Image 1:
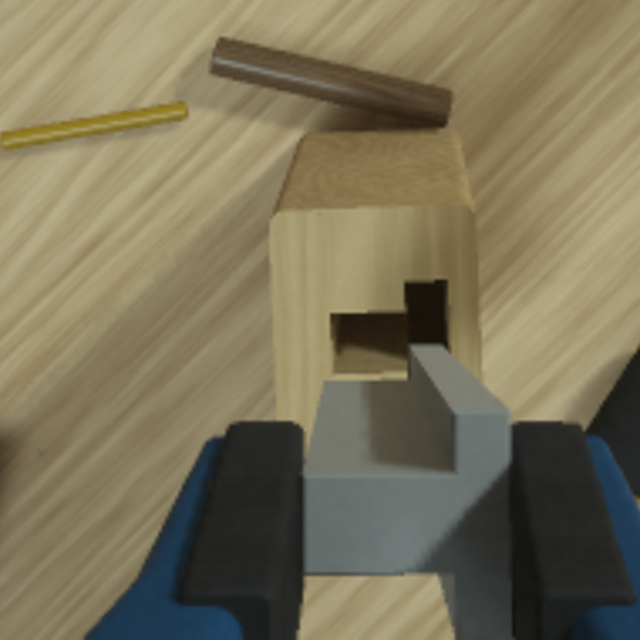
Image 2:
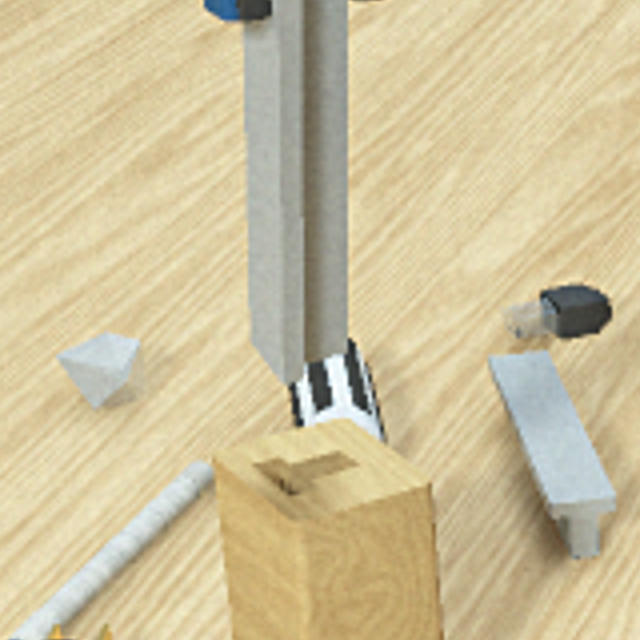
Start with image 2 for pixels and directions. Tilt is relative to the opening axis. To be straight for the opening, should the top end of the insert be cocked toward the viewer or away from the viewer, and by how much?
Away from the viewer, 14.9°
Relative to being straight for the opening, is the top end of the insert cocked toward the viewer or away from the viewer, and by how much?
Toward the viewer, 14.9°
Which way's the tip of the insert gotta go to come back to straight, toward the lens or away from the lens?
Toward
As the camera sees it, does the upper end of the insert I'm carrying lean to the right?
Yes
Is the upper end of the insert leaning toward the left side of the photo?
No
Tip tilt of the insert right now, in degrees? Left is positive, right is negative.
+3.9°
